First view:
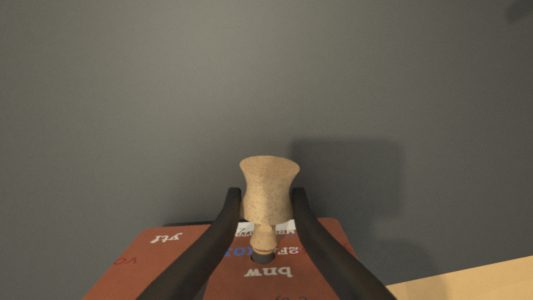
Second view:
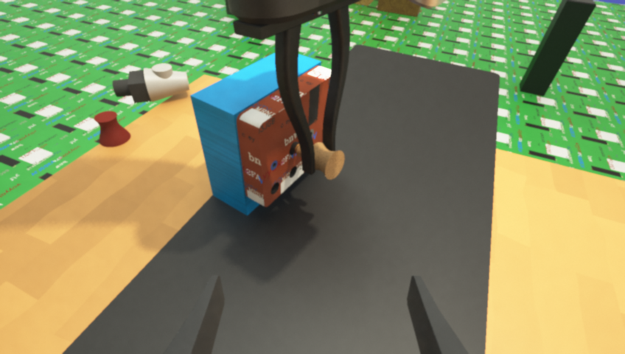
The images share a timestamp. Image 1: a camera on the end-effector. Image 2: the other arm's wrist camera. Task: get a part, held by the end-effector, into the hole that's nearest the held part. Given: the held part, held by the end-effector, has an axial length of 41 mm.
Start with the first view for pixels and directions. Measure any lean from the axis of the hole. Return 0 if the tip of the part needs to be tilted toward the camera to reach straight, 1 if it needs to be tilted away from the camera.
0
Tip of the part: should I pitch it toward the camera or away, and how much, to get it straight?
Toward, 8°
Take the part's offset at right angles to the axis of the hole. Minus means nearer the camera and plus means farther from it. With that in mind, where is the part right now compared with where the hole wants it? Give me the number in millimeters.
-2.8 mm
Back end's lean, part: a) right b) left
a
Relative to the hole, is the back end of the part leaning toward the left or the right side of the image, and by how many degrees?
Toward the right side, 7 degrees
